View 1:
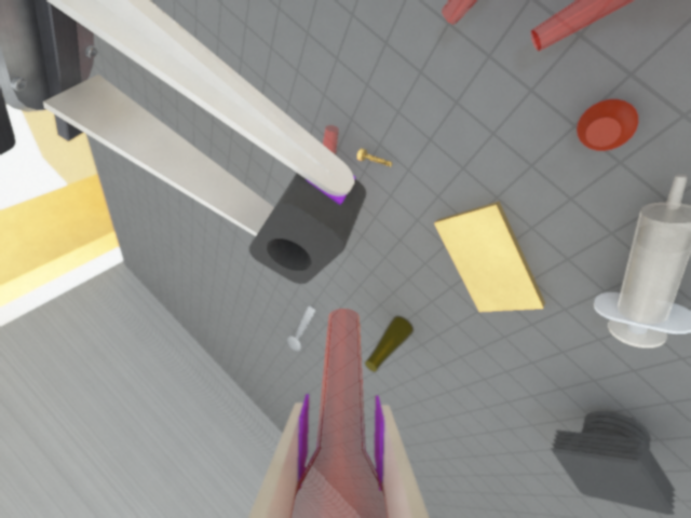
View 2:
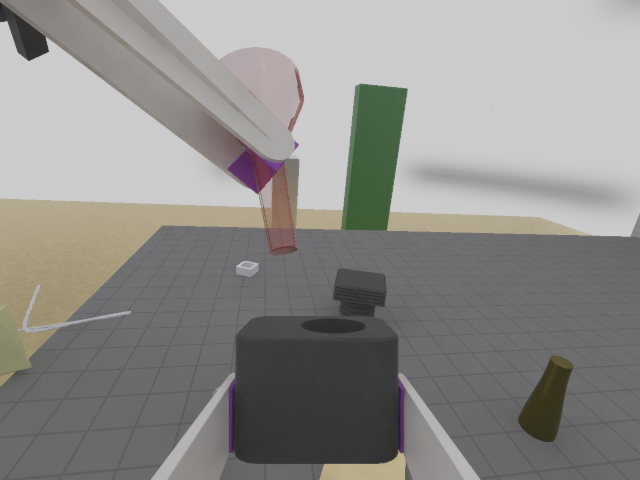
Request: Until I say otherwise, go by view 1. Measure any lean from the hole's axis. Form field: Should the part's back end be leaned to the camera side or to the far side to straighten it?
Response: The back end should be leaned 8° to the far side.
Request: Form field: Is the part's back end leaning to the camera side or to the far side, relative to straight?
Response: The back end leans 8° to the camera side.
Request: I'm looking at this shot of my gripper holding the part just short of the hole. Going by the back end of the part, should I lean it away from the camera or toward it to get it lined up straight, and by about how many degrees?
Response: Away from the camera, 8°
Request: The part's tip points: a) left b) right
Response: a
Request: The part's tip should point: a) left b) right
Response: b
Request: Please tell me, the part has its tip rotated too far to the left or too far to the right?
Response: Too far to the left.
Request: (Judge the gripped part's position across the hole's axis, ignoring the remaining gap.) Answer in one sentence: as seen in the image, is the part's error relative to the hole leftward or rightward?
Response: Its error is rightward.
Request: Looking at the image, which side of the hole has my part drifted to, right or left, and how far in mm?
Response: Right, 28 mm
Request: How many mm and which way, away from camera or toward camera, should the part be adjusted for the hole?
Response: 11 mm away from the camera.
